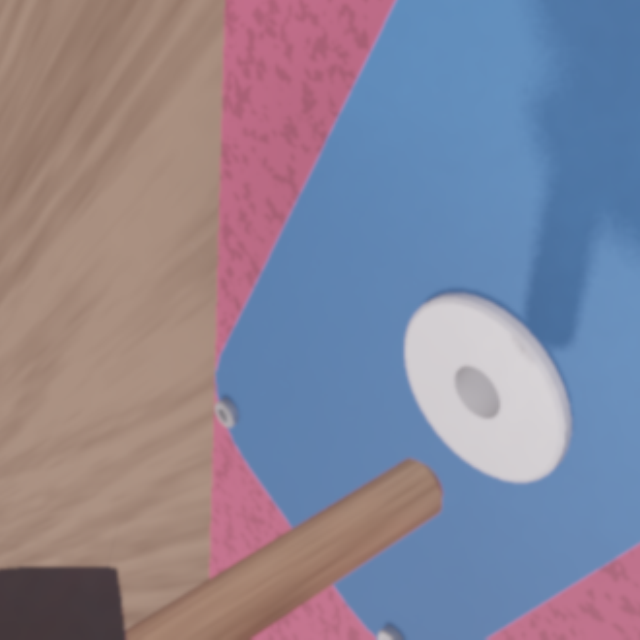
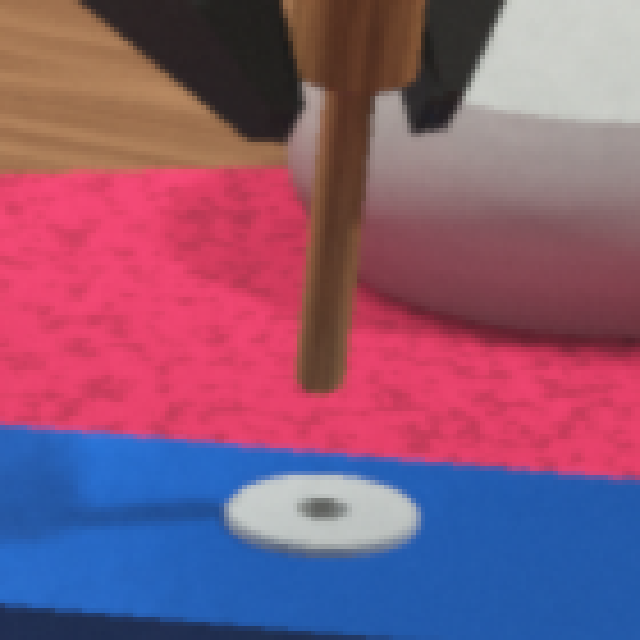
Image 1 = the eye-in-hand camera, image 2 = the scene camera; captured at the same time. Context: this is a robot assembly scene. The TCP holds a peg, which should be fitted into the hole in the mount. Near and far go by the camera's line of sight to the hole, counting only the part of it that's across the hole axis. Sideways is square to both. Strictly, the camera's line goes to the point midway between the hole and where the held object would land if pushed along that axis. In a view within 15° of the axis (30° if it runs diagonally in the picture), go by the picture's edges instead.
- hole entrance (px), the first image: (476, 392)
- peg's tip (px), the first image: (429, 481)
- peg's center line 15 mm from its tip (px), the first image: (285, 573)
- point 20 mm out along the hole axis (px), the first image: (323, 506)
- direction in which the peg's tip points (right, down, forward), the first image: [0.79, -0.30, 0.54]
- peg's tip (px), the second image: (318, 387)
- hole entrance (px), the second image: (322, 508)
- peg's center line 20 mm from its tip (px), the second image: (337, 205)
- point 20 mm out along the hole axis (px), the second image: (331, 319)
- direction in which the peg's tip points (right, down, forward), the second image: [-0.11, 0.94, 0.32]
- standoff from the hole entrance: 11 mm
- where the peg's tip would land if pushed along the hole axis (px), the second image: (313, 493)
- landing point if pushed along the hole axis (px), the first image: (510, 417)
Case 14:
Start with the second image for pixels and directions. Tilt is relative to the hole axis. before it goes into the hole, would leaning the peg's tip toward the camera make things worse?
no
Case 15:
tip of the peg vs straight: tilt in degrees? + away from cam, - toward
+5.7°
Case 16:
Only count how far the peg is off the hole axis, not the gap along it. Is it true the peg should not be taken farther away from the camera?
Yes
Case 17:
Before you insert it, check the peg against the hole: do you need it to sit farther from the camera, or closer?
Closer
